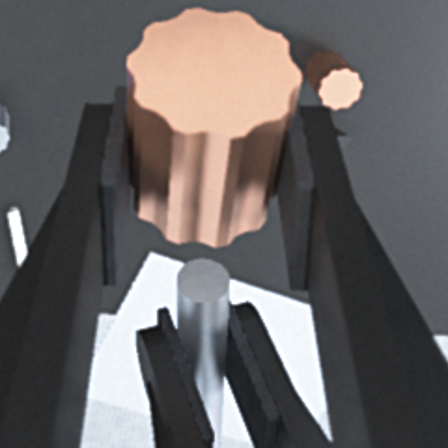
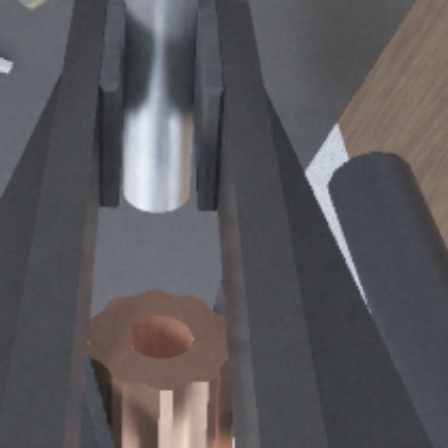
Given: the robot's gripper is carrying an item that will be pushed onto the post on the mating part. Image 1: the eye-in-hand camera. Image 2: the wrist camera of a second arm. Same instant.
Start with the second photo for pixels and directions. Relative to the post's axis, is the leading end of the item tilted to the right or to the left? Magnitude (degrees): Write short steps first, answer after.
Leading end at (160, 336)
10 mm back along its center line: (158, 406)
If it were straight, that would be at (158, 396)
The difference has a component of 0.6 px to the right
At about 8.3 px/mm, that's 0.6 / 8.3 = 0.1 mm
Its back end leans asin(0.1 / 10) = 1° that way, so its leading end points to the left
=> left, 1°

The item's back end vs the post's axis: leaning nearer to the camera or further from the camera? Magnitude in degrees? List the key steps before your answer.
Leading end at (160, 336)
10 mm back along its center line: (158, 406)
If it were straight, that would be at (158, 396)
The difference has a component of 11.0 px nearer to the camera
At about 6.93 px/mm, that's 11.0 / 6.93 = 1.6 mm
Its back end leans asin(1.6 / 10) = 9° that way, so its leading end points further from the camera
=> nearer, 9°

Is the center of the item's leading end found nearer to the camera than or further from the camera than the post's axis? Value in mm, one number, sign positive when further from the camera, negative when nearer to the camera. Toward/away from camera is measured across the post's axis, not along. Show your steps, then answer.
The second photo: leading end at (160, 336), post at (156, 189)
The first photo: leading end at (201, 181), post at (203, 280)
Let g be the gap along the axis, d the offset away from the second photo's camera, and s the offset to the right in the second photo
s ≈ 0.9 mm
In the second photo it looks 16.7 mm out along the axis: 0.77 g - 0.64 d = 16.7
In the first photo it looks 11.5 mm out along the axis: 0.61 g + 0.74 d - 0.29 s = 11.5
Solving: g = 20.7 mm, d = -1.2 mm
=> -1.2
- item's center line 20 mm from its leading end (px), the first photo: (213, 71)
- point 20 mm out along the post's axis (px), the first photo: (205, 177)
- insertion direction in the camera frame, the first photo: [0.03, 0.78, 0.63]
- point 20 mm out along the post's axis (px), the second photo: (152, 324)
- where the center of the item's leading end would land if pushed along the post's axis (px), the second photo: (164, 197)
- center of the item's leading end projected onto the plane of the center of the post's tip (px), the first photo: (199, 288)

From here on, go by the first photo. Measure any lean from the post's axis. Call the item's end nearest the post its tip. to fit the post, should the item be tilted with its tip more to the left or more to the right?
right

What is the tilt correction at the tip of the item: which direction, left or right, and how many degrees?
Right, 3°
